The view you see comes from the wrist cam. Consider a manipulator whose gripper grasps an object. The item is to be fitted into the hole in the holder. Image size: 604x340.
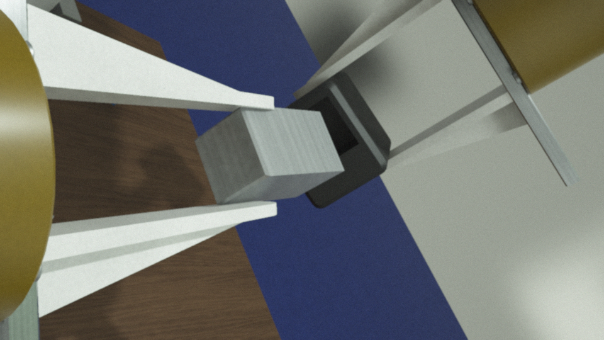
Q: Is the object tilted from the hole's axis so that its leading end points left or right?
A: Right
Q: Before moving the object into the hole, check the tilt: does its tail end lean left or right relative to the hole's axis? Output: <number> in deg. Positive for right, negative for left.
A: -25
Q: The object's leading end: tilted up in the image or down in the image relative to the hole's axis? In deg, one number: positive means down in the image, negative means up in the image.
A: 11
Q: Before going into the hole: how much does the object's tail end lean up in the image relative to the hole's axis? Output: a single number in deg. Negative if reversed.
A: 11
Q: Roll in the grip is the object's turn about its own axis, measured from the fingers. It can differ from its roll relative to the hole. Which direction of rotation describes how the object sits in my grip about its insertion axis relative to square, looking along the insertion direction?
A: Counterclockwise
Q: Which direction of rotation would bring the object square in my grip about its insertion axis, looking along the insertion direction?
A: Clockwise
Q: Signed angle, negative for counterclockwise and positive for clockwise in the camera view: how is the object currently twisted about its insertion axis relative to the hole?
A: 3°
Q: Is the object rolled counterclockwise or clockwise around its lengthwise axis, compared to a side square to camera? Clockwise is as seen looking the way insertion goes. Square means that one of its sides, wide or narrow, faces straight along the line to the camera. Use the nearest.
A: Counterclockwise
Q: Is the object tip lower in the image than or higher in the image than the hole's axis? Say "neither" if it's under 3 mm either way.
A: neither
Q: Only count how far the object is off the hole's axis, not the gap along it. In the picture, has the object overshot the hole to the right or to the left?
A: It has overshot to the right.
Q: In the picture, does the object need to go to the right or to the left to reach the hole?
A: It needs to go to the left.
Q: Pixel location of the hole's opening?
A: (319, 135)
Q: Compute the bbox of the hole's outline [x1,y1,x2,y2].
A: [281, 95, 359, 172]
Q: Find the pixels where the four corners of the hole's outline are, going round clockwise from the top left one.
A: (281, 126), (327, 95), (359, 143), (312, 172)
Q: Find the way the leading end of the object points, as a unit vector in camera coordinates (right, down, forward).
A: [0.58, -0.04, 0.81]
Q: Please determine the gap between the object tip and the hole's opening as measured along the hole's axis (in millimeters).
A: 33 mm
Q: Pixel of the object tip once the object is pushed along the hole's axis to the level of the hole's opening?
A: (324, 134)
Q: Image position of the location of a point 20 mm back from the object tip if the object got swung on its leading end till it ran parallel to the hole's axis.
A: (297, 171)
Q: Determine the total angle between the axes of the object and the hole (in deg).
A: 27 deg
